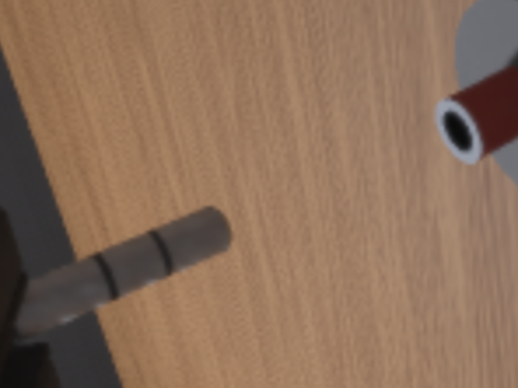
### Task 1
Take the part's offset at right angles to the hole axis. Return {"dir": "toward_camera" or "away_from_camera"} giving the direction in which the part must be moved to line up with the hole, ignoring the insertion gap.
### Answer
{"dir": "away_from_camera"}

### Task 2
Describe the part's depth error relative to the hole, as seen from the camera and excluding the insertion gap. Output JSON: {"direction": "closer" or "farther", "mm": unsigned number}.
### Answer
{"direction": "closer", "mm": 3.0}

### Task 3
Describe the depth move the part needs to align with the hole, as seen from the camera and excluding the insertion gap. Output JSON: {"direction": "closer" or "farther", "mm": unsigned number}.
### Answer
{"direction": "farther", "mm": 3.0}

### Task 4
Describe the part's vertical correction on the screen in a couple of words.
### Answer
Move it down

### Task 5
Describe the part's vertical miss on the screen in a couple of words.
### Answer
Too far up

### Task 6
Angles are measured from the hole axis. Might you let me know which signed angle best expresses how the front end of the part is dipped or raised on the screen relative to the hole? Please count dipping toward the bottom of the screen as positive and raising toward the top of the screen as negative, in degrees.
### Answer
+4°

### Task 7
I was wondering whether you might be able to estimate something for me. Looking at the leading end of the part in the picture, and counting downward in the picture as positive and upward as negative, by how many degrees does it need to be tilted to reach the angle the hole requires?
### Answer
-4°

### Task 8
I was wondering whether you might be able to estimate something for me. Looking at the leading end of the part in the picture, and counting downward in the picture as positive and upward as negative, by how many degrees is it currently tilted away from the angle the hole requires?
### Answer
+4°
